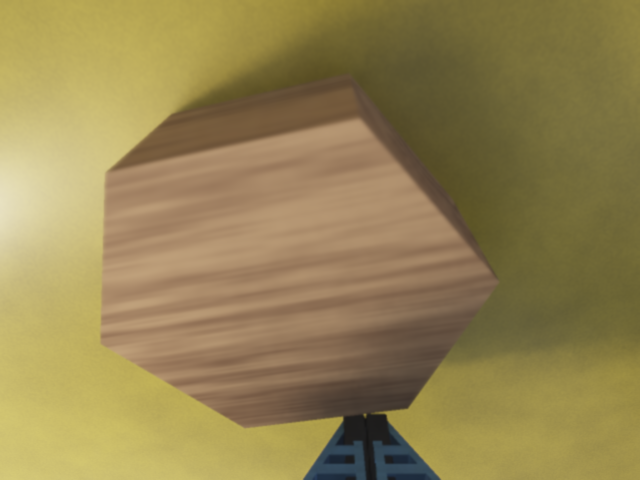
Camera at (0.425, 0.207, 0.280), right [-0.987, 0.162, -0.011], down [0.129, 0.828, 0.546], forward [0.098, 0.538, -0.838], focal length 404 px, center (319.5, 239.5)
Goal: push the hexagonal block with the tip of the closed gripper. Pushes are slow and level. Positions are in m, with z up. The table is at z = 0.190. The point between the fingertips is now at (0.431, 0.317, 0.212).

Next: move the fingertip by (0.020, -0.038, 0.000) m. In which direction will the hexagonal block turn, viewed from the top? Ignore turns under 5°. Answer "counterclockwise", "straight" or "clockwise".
clockwise

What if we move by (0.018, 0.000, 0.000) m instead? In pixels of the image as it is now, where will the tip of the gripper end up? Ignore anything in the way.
(301, 434)

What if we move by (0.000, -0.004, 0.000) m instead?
(362, 421)

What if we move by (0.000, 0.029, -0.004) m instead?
(371, 466)

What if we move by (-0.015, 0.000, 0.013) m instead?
(426, 473)

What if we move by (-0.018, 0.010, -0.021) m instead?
(413, 382)

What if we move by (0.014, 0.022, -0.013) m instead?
(326, 434)
